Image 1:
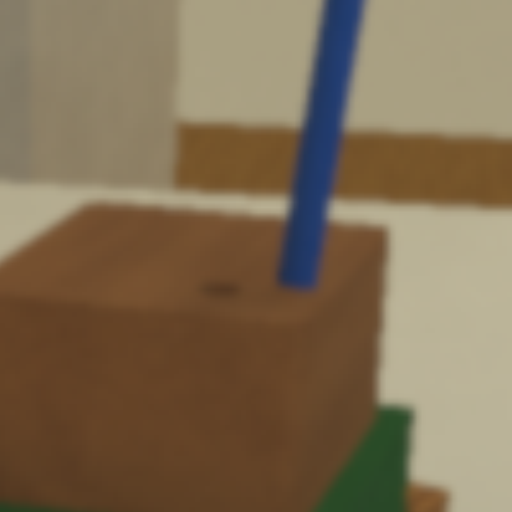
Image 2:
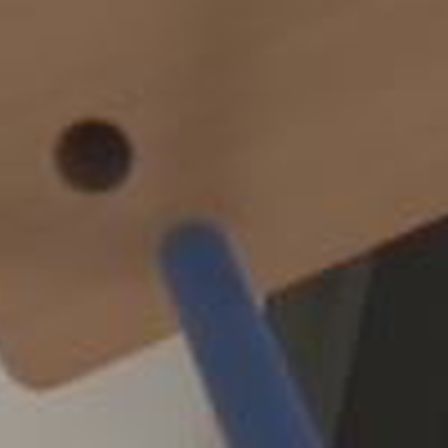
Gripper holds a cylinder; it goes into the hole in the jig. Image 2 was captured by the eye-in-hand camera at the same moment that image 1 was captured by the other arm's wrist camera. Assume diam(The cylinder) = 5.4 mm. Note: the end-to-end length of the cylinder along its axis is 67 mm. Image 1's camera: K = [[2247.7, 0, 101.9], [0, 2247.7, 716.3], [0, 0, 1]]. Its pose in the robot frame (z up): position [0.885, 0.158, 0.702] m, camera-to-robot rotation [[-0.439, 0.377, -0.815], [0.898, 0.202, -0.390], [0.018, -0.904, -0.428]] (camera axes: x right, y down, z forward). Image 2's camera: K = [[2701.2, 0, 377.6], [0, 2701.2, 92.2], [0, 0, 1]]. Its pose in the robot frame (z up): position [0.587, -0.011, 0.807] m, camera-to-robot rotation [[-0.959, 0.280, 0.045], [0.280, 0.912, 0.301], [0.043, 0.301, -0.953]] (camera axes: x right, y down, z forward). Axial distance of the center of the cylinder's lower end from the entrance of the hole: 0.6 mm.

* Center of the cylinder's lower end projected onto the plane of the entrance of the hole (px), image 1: [295, 290]
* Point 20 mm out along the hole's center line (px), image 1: [225, 135]
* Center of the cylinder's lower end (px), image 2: [193, 255]
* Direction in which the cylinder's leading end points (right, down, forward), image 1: [-0.14, 0.94, 0.31]
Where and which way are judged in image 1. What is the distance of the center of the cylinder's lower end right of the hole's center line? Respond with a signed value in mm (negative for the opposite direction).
10.0
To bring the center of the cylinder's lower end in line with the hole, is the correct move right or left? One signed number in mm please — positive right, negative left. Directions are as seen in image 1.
-10.0
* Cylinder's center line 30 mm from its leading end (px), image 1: [335, 50]
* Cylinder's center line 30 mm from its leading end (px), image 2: [268, 434]
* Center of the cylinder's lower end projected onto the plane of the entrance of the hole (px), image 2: [193, 252]
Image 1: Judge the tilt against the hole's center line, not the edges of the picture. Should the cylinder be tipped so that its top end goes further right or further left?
left
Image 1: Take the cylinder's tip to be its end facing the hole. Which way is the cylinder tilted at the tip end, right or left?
Left
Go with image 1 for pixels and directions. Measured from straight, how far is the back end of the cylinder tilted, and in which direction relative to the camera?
7°, away from the camera
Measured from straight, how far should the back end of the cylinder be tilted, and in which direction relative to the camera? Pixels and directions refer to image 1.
7°, toward the camera
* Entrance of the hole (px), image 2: [93, 156]
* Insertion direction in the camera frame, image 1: [-0.02, 0.90, 0.43]
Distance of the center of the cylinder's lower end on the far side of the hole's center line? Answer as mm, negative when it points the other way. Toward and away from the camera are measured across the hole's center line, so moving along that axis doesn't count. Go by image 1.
0.9
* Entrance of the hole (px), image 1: [219, 289]
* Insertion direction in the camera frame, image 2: [-0.04, -0.30, 0.95]
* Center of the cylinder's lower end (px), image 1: [295, 285]
